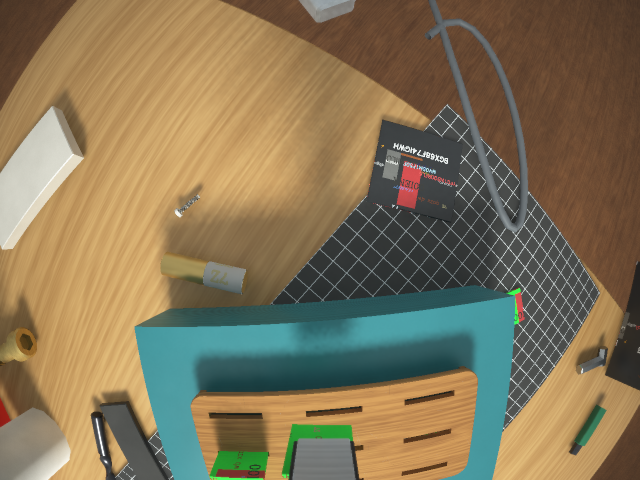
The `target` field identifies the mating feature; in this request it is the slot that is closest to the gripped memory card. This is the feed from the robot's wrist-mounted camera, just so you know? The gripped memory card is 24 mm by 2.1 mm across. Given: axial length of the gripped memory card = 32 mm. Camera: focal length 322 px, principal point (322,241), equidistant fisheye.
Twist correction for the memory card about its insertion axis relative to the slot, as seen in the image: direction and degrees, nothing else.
counterclockwise 4°
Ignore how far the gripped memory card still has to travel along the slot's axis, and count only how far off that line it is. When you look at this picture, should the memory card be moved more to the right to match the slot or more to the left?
right
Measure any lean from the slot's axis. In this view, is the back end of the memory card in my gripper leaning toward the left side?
Yes
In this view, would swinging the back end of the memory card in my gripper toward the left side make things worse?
Yes
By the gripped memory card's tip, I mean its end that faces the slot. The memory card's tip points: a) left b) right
b
